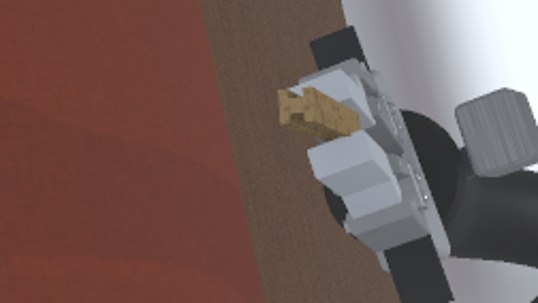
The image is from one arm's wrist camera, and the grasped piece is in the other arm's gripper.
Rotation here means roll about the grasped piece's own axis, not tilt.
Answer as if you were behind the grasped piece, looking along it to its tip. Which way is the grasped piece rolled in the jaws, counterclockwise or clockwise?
Counterclockwise

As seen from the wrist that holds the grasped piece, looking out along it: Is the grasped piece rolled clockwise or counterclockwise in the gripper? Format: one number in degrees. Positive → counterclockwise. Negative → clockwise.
15.5

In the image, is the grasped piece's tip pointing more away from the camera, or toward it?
Toward
